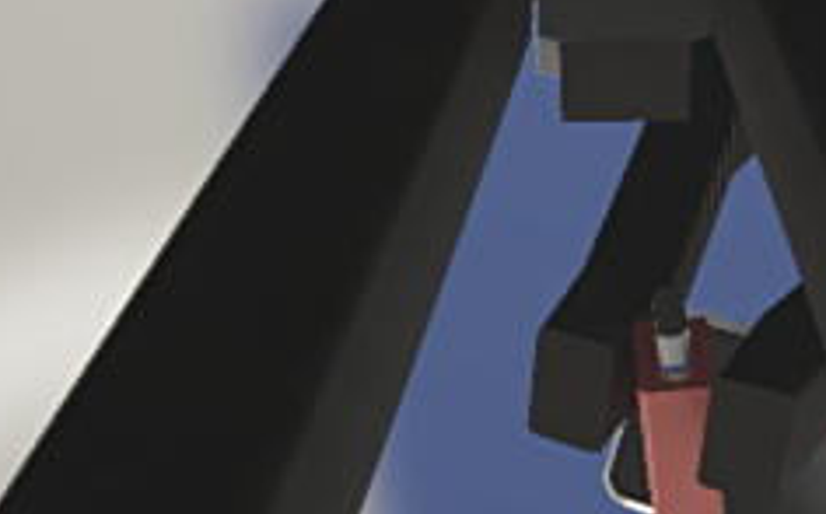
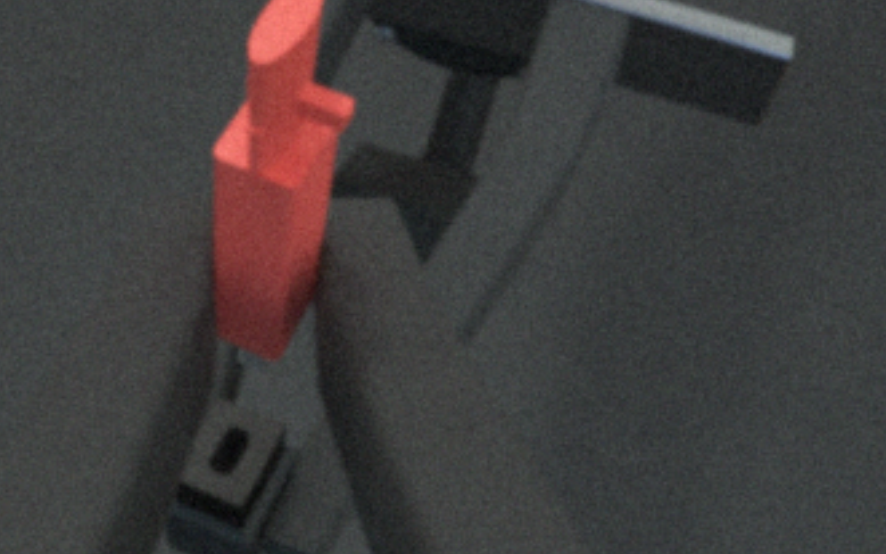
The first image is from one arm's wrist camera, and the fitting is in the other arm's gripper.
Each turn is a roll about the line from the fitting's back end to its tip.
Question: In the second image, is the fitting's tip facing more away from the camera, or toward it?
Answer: away

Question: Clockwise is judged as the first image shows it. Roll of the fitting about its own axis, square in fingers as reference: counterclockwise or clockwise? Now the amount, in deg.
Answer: counterclockwise, 25.9°

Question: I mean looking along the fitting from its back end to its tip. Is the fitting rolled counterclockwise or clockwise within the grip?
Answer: clockwise

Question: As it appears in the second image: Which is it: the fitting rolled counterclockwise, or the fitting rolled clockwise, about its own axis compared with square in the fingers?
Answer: clockwise

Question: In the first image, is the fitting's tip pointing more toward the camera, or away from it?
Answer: toward

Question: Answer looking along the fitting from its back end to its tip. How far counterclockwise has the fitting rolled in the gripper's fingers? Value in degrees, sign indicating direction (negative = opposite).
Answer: -25.9
